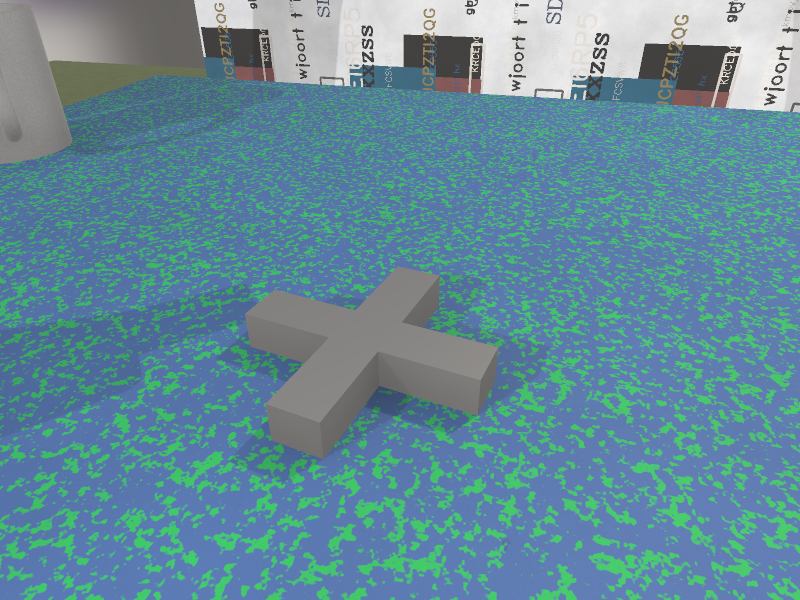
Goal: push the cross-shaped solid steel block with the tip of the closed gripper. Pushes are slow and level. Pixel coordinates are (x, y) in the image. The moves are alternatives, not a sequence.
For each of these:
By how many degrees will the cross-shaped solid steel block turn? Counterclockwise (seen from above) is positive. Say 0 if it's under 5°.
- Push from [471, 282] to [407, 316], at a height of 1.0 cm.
7
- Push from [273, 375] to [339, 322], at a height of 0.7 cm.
-25
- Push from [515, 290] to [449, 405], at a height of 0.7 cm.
-32
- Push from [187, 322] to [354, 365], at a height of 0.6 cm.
11
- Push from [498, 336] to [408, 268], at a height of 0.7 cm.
13
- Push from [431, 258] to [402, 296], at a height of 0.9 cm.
0
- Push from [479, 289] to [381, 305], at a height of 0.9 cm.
25
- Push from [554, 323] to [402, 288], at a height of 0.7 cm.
24
